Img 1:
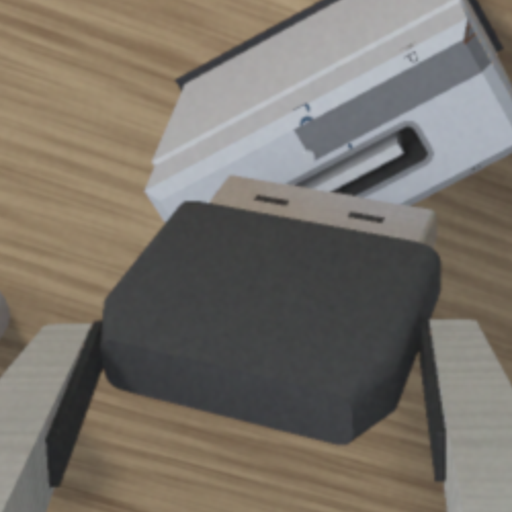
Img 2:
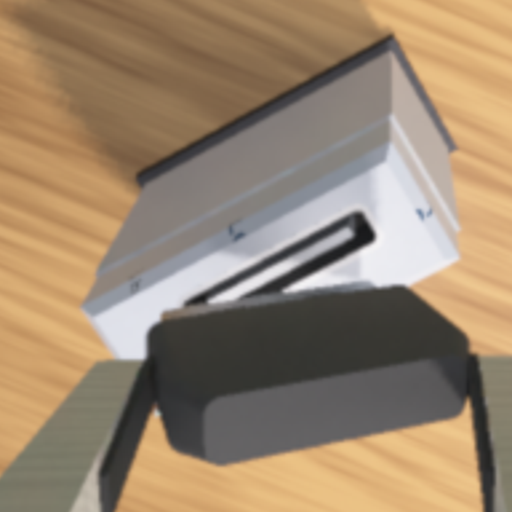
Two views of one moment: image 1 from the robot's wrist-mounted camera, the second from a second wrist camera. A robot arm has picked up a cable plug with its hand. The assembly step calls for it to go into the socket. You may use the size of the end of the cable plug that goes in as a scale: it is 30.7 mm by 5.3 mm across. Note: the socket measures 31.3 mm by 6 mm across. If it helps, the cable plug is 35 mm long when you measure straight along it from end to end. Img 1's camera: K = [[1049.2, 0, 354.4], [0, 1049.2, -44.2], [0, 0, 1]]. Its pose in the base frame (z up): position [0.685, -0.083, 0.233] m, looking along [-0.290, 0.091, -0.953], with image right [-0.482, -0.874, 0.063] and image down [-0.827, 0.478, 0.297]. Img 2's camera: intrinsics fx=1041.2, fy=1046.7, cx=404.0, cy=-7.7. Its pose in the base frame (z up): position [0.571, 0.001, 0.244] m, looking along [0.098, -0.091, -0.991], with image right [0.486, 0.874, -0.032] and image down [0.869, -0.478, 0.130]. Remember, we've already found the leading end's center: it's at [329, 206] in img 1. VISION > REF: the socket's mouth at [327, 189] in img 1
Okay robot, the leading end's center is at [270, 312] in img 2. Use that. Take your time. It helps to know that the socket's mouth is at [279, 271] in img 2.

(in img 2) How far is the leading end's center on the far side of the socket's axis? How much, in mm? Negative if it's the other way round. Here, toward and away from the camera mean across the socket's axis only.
1.6
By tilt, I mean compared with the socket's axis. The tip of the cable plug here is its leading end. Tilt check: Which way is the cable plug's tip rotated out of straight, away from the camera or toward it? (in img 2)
The tip is rotated 15.2° away from the camera.
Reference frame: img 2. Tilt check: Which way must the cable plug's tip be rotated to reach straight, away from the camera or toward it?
The tip must be rotated 15.2° toward the camera.
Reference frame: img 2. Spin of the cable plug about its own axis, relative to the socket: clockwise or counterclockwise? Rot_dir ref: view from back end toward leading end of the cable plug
Clockwise
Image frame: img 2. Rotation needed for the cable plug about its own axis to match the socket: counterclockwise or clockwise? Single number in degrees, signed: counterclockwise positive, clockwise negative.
28.9
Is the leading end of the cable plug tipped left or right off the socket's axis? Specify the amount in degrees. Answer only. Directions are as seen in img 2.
Left, 16.6°
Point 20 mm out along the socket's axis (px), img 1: [325, 256]
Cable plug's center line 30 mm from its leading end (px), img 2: [329, 392]
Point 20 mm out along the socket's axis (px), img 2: [263, 344]
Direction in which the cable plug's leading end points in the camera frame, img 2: [-0.35, -0.02, 0.94]
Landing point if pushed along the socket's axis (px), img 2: [276, 281]
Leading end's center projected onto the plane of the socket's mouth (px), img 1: [330, 179]
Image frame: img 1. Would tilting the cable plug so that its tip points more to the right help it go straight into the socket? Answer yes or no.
no
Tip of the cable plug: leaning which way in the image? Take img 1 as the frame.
Right
